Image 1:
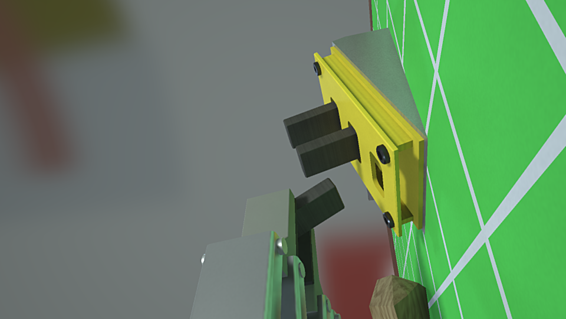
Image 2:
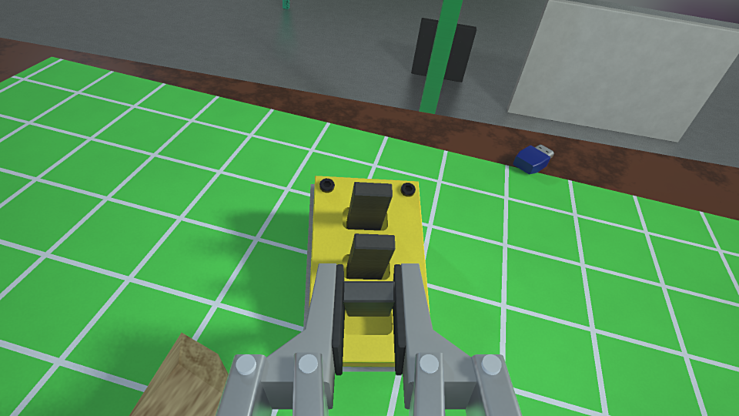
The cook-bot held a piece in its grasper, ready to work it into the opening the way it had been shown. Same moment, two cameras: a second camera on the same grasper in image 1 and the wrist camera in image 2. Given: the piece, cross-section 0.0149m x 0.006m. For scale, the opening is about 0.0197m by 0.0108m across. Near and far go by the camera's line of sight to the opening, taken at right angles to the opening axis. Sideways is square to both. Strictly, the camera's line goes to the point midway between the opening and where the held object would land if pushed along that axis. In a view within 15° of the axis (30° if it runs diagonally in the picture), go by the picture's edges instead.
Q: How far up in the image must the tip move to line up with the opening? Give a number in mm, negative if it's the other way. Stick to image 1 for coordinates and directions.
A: 1.0
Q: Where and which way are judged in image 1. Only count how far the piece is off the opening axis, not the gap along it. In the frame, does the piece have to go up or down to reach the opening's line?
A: It has to go up in the frame.
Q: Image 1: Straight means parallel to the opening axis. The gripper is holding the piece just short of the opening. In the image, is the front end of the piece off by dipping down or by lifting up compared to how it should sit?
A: up
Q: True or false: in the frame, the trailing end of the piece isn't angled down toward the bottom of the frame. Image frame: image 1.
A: False
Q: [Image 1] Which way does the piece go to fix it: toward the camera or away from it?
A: Toward the camera, 1.2 mm.
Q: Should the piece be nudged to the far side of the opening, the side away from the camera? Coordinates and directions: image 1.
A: No
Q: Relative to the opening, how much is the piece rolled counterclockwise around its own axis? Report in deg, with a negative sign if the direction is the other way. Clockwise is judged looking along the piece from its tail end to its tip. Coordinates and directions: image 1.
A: -1
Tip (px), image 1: (337, 192)
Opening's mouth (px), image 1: (376, 175)
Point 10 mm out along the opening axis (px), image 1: (353, 183)
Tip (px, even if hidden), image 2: (368, 307)
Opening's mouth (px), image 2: (367, 320)
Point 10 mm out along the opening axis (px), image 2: (370, 313)
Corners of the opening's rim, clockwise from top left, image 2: (341, 306), (391, 307), (392, 335), (341, 334)
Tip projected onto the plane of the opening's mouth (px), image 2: (363, 320)
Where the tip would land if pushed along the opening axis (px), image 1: (377, 177)
